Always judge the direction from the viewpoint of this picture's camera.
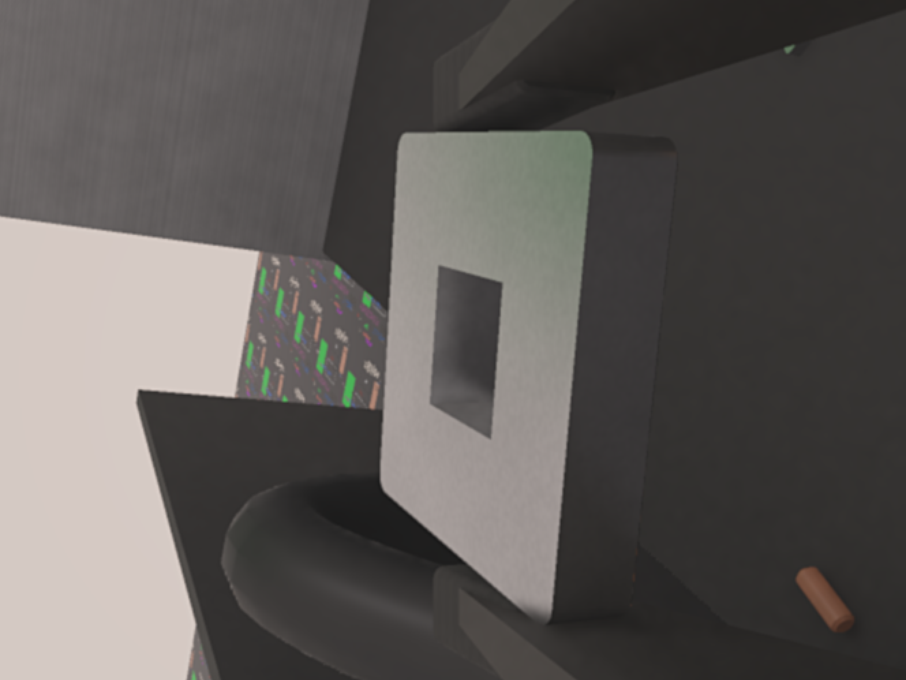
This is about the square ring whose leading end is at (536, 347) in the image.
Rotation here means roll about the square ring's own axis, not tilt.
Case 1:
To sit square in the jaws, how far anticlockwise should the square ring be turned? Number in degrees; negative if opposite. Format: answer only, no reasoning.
12
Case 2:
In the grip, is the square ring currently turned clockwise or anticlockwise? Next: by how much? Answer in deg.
clockwise, 12°
